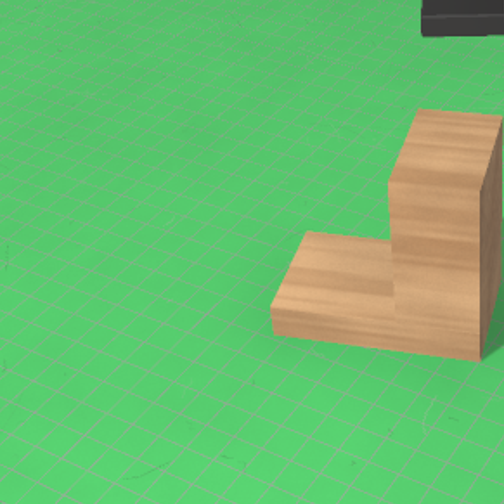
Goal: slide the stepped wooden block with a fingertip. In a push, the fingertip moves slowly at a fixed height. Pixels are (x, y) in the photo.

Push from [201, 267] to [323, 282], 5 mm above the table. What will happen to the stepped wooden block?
It slides along with almost no turn.
